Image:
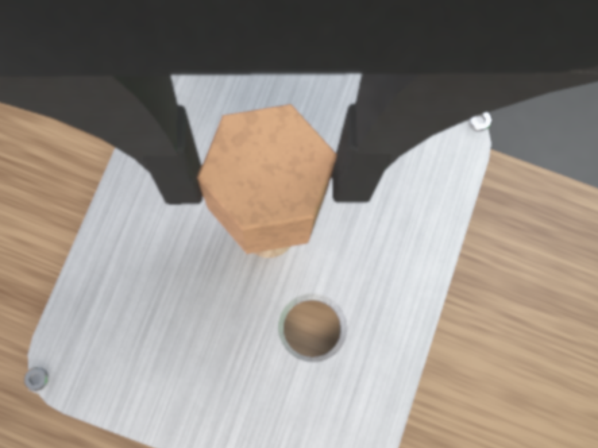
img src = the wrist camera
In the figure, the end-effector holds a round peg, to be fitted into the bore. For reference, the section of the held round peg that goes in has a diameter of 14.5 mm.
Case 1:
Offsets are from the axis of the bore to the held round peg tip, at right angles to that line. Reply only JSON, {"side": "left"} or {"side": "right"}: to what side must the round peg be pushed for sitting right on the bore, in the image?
{"side": "right"}
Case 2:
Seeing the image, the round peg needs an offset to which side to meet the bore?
The right
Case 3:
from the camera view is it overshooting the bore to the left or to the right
to the left
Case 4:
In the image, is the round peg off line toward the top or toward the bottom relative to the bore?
Toward the top
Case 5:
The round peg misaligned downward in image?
No
